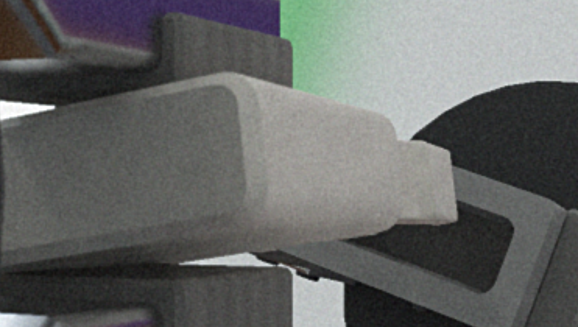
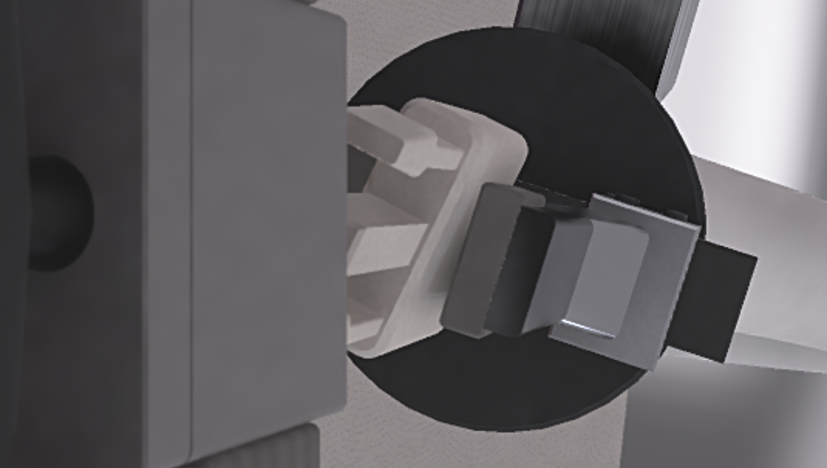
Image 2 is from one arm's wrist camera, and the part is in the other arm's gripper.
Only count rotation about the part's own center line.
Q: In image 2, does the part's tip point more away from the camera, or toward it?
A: Toward
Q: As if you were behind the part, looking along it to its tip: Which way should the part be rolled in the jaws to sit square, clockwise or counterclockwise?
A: Clockwise
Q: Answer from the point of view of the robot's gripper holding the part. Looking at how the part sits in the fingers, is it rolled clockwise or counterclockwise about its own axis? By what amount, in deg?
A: Counterclockwise, 9 degrees
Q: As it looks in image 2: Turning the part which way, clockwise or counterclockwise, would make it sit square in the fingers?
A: Counterclockwise
